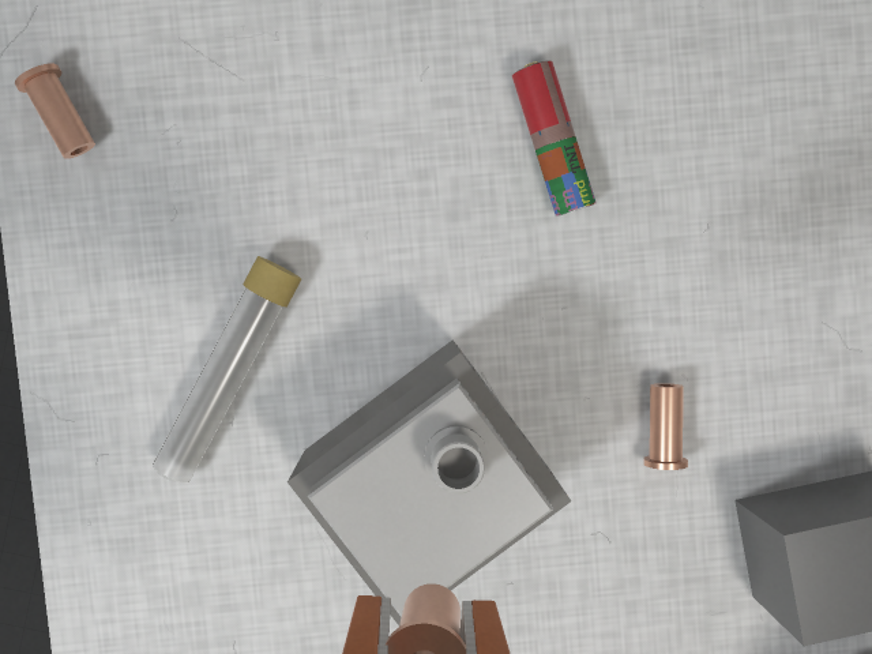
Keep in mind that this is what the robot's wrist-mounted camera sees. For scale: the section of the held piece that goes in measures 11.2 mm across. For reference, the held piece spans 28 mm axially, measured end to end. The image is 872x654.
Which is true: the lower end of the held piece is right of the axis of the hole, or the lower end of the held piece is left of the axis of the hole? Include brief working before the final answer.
Tip at (432, 612), hole at (458, 468)
Gap along the axis ≈ 68.3 mm
Pushed straight in, it lands at (425, 514)
Its miss has a component of 33.2 px left
Scale that way ≈ 3.7 px/mm
Offset = 33.2 / 3.7 = 9.0 mm
Final answer: Left

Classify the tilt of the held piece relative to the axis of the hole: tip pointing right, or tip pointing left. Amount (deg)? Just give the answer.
Right, 4°

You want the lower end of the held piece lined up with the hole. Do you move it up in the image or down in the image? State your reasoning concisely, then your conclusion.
Tip at (432, 612), hole at (458, 468)
Gap along the axis ≈ 68.3 mm
Pushed straight in, it lands at (425, 514)
Its miss has a component of 45.5 px down in the image
Scale that way ≈ 3.64 px/mm
Offset = 45.5 / 3.64 = 12.5 mm
Final answer: Up

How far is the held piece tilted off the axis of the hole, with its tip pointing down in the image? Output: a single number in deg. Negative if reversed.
3
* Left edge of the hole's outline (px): (437, 468)
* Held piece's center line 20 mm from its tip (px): (426, 651)
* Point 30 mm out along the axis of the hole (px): (465, 497)
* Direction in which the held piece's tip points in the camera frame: [0.04, -0.02, 1.00]
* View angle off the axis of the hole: 13°
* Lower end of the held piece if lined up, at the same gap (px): (478, 548)
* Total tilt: 5°
